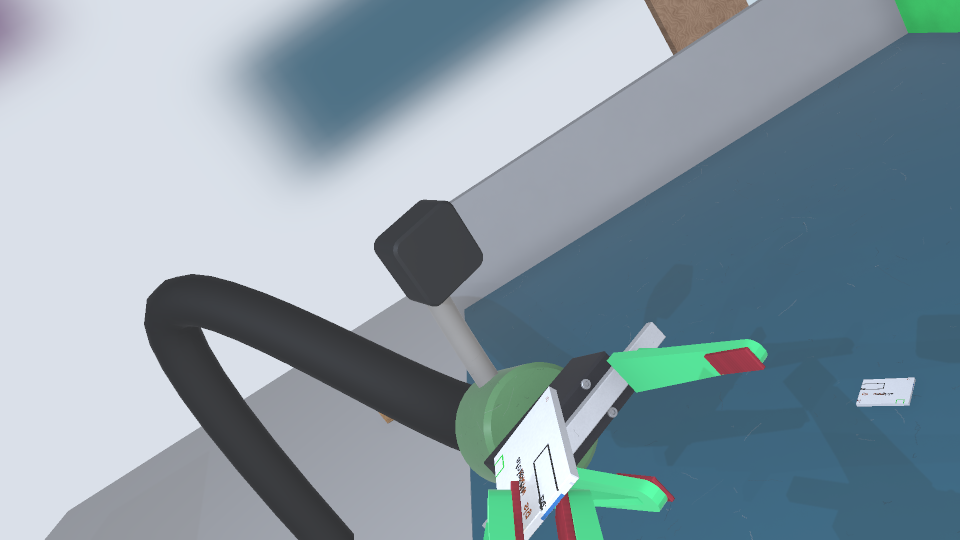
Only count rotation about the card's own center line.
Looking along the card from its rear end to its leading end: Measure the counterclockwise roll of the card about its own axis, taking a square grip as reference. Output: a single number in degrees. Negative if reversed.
-32

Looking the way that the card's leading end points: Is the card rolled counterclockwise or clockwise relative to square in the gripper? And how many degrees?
Clockwise, 32 degrees

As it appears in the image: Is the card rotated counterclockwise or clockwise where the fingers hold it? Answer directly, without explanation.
Clockwise
